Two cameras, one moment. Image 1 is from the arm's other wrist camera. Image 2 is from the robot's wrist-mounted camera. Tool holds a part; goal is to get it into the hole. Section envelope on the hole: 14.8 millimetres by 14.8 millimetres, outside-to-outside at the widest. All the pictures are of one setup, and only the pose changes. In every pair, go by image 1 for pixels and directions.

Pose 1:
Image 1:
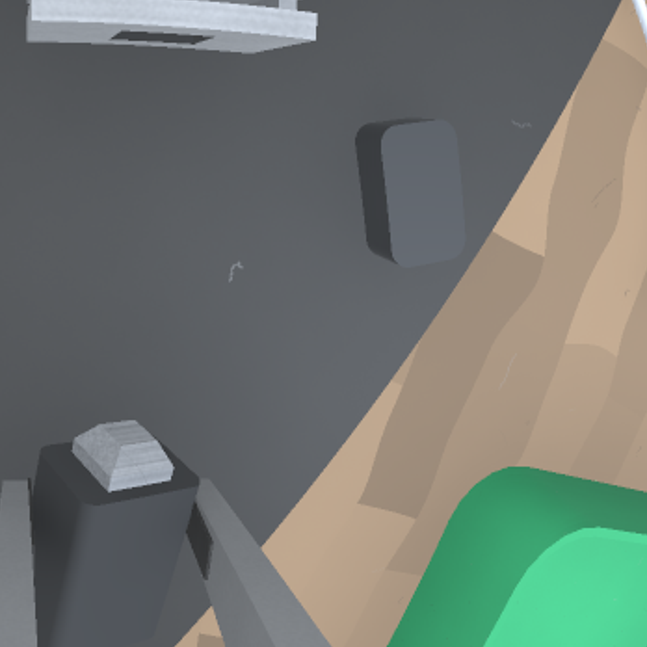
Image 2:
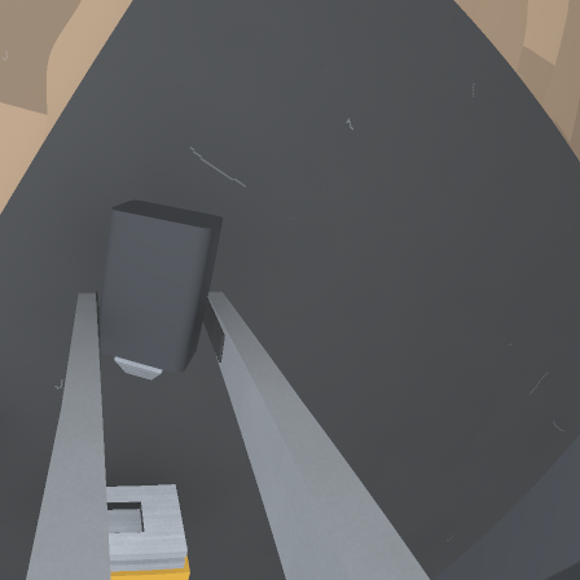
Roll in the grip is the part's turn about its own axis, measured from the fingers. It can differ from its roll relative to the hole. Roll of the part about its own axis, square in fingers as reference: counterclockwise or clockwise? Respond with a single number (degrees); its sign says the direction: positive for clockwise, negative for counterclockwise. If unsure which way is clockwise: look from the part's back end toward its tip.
24

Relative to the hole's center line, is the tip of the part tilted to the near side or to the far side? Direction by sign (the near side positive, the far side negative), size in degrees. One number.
5

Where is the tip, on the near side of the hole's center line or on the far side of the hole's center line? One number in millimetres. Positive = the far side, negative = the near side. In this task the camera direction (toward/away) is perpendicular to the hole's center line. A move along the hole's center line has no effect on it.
-2.8

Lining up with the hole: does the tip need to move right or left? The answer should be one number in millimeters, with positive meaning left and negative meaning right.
-2.6

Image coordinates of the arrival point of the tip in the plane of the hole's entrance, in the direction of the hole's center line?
x=144, y=35

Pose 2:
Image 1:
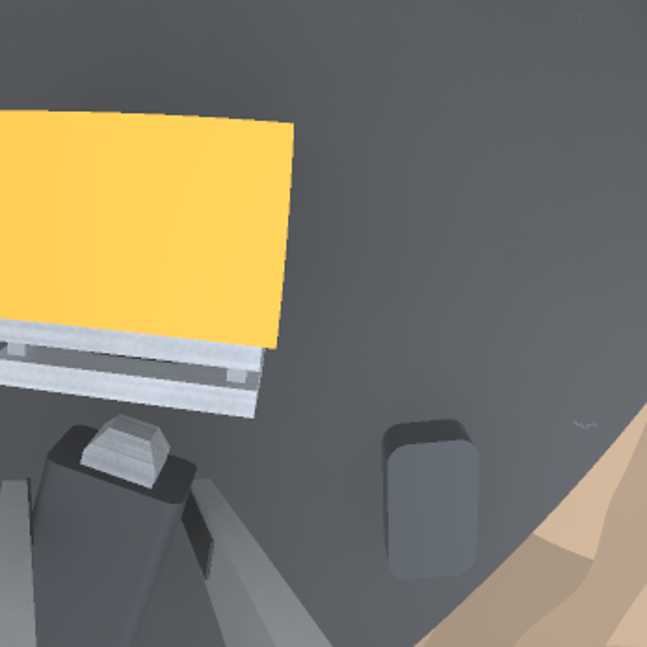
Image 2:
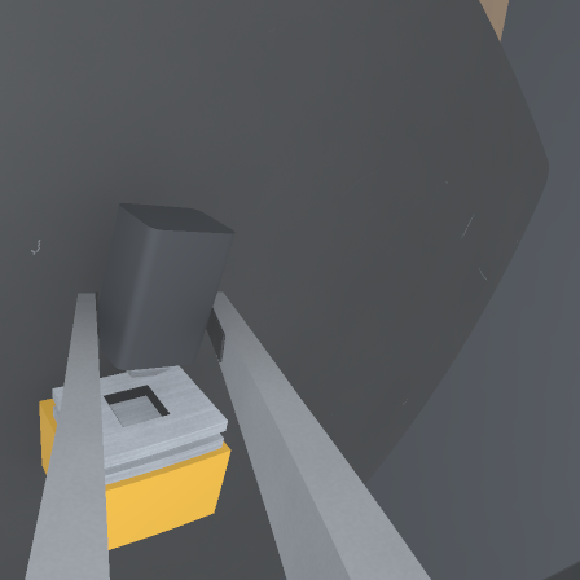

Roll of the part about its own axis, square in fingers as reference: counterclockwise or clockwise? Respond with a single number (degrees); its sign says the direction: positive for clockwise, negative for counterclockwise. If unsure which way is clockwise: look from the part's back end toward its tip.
-22

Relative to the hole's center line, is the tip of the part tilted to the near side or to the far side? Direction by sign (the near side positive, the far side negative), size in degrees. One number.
3

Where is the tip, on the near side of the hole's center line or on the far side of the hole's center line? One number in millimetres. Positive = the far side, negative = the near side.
2.7

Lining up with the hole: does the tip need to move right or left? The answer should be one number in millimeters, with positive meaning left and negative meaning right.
-0.3

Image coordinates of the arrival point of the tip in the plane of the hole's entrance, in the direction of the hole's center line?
x=139, y=366

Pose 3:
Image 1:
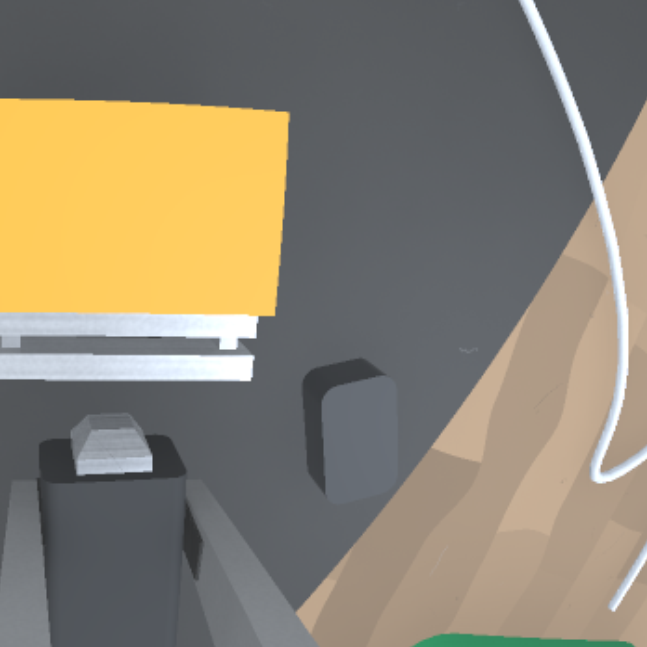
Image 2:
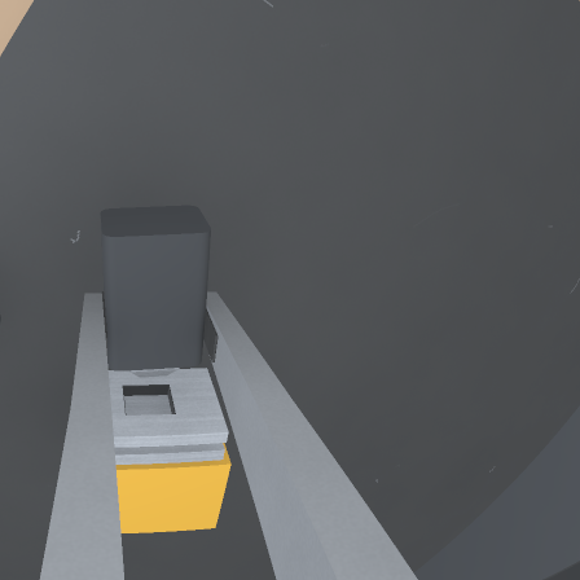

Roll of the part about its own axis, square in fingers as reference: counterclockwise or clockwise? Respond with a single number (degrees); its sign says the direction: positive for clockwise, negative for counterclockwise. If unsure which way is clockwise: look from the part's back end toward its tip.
0

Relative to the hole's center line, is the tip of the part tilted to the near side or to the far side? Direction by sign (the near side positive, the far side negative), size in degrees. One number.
0

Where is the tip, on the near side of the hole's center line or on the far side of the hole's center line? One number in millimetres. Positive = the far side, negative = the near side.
-2.2

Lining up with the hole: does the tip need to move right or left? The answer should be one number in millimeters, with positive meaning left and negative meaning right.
0.3

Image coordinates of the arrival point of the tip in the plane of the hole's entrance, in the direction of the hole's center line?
x=114, y=352

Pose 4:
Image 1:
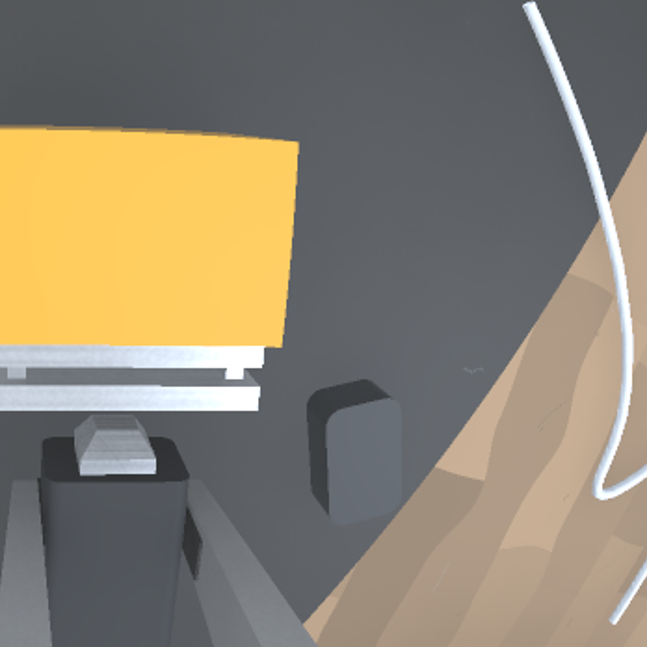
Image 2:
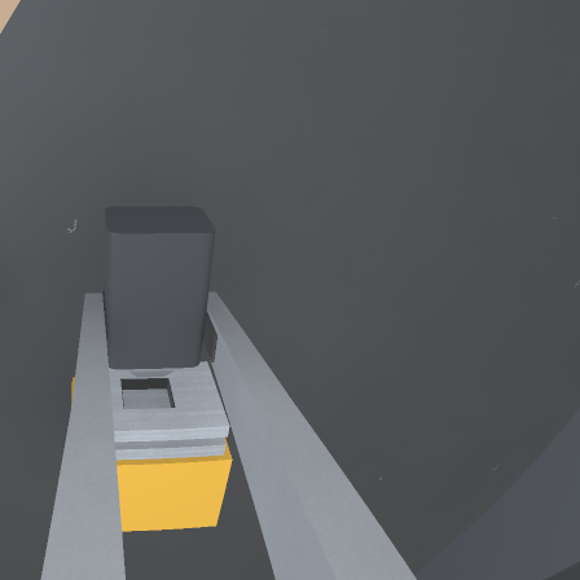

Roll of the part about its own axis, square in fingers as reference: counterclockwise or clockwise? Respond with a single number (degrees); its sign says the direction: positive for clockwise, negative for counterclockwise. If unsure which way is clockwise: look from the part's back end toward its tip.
0

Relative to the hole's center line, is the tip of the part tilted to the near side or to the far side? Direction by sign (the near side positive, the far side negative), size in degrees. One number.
0

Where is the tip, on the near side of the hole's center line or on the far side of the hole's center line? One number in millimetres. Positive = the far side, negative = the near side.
-0.1

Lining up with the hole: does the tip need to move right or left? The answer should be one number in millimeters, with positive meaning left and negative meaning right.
0.0

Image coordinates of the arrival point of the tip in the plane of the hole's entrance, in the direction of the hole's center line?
x=118, y=375

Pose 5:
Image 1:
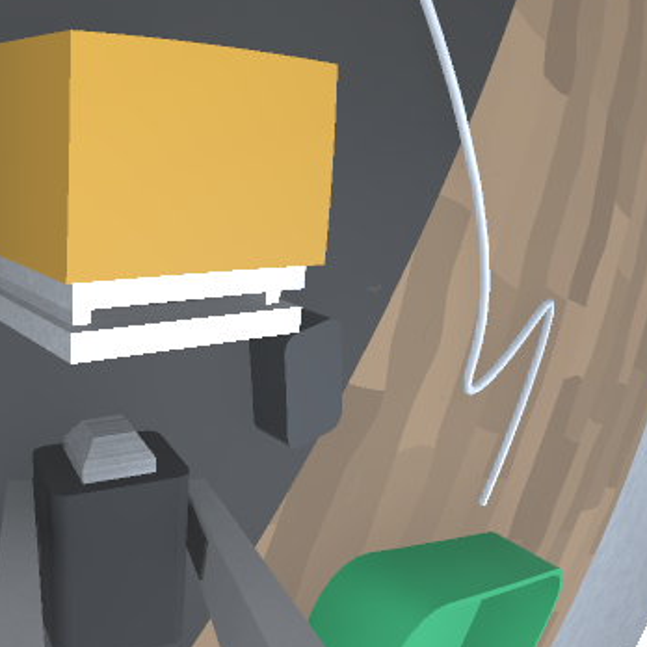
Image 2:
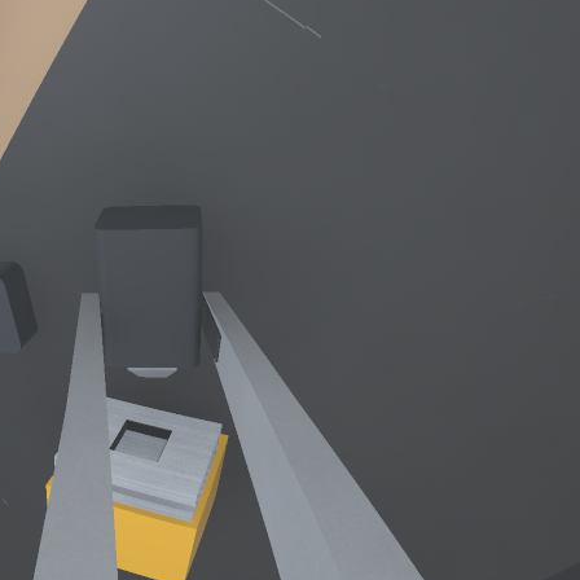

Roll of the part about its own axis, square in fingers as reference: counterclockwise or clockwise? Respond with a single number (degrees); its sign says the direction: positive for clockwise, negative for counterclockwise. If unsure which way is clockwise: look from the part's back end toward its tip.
10

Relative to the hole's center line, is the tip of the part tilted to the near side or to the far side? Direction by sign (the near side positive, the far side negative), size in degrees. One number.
3

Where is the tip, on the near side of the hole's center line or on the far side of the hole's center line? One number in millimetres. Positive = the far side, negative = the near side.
5.8

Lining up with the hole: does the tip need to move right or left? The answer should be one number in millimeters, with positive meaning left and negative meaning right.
-3.9

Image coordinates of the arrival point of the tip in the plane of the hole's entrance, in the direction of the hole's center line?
x=114, y=307
